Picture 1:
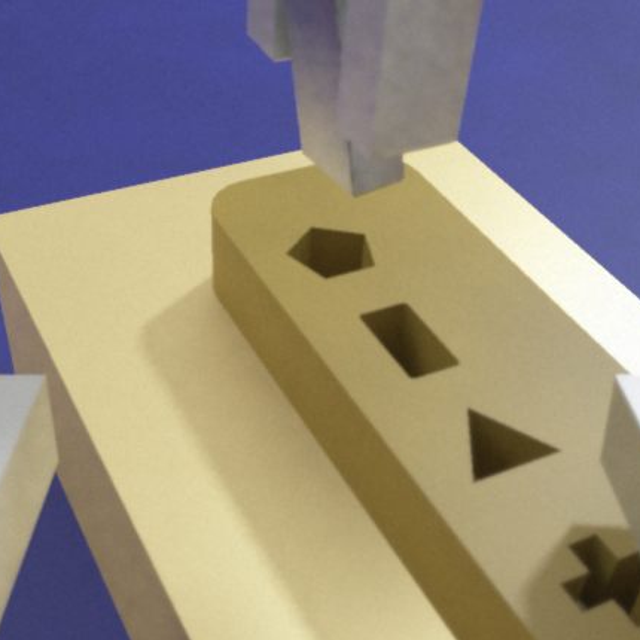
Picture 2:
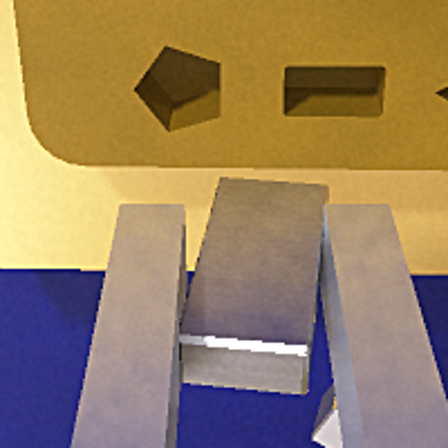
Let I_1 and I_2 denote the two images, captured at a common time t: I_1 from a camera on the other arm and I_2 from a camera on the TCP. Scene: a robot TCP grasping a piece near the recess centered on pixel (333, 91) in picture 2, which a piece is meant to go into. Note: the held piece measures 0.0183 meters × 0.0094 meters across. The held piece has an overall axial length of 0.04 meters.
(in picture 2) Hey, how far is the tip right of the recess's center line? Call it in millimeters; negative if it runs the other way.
-12.6

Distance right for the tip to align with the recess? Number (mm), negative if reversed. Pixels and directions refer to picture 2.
+12.6
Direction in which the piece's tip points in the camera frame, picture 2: [0.15, -0.62, 0.77]
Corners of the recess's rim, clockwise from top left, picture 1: x=357, y=315, x=405, y=301, x=462, y=364, x=411, y=380
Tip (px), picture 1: x=352, y=169
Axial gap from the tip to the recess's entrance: 29.5 mm
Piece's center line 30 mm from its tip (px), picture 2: x=250, y=320
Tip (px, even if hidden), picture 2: x=273, y=201
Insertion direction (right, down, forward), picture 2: [0.03, -0.53, 0.85]
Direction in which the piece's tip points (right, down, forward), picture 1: [0.11, 0.74, 0.66]
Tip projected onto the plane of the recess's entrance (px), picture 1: x=339, y=312
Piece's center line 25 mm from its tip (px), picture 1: x=338, y=14
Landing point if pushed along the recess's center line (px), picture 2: x=271, y=128
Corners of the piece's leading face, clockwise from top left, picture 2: x=223, y=177, x=325, y=184, x=322, y=224, x=224, y=216
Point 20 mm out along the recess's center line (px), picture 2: x=341, y=136
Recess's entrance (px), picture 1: x=408, y=339

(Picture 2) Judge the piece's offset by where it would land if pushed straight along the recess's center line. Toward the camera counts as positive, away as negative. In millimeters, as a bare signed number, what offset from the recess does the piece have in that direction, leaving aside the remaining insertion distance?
-6.2

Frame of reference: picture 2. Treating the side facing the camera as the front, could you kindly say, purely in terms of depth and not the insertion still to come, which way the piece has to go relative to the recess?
Toward the front

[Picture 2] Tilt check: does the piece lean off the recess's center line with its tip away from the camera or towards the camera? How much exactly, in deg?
Towards, 6 degrees

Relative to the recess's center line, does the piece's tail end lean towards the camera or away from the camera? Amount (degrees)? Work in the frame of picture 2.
Away, 6 degrees
